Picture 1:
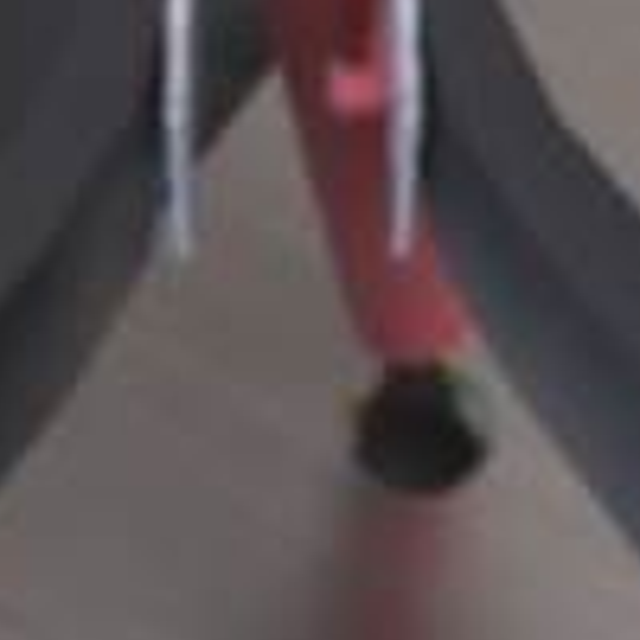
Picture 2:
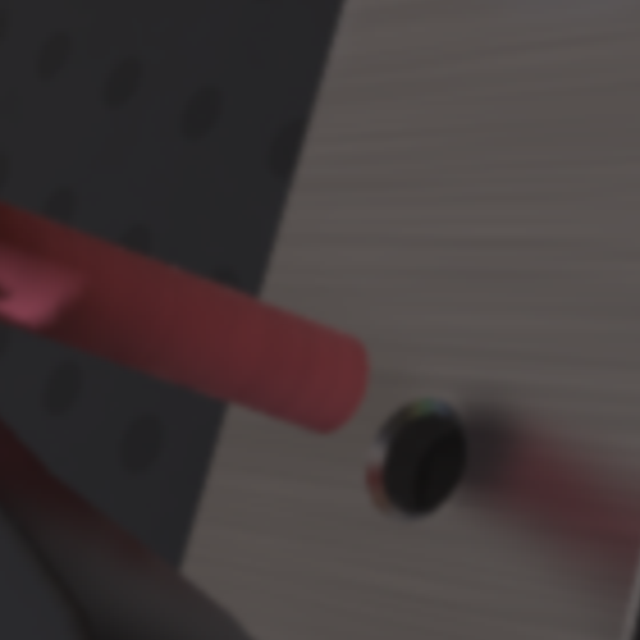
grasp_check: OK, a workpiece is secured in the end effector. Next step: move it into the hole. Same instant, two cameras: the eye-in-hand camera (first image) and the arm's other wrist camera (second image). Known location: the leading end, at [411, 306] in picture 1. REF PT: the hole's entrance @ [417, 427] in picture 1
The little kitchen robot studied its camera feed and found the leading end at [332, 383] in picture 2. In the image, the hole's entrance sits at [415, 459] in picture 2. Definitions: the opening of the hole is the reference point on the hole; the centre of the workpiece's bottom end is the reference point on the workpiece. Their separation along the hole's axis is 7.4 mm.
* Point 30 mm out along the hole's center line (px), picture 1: [403, 135]
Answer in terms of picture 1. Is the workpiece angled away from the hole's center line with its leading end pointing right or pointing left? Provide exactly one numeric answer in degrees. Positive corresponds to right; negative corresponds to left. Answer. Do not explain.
6
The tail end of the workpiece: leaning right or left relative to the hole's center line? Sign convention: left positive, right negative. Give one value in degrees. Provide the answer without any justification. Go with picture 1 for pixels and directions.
6
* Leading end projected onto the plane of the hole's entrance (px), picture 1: [414, 370]
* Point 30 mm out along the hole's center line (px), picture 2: [91, 314]
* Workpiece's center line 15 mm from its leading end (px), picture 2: [158, 319]
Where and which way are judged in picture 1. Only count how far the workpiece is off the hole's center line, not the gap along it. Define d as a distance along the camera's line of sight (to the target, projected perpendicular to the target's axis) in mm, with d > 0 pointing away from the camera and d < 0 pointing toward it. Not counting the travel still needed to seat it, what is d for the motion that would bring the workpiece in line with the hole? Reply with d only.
-3.6
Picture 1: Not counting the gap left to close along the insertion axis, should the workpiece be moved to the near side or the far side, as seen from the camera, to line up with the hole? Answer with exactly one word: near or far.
near
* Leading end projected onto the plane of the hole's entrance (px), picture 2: [405, 416]
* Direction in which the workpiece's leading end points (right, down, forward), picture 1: [0.16, 0.63, 0.76]
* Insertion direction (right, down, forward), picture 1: [0.06, 0.63, 0.77]
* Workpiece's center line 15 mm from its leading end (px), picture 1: [376, 158]
